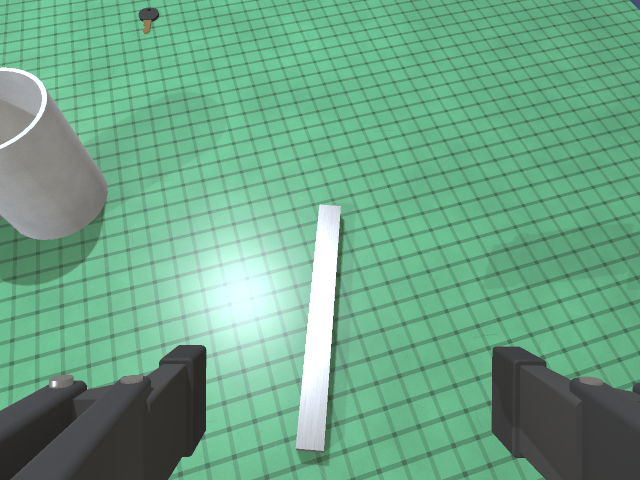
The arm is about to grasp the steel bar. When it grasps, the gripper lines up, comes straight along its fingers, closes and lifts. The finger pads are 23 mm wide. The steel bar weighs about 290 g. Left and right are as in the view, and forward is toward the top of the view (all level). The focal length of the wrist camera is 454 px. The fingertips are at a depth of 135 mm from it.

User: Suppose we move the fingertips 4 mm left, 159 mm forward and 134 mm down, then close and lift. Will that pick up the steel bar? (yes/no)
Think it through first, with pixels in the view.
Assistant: Open fingertips: (267, 201) and (383, 202)
Their height above the table: 25 mm
Way in: clear.
Between the pads: nothing. They close 7 mm short of it.
Answer: no
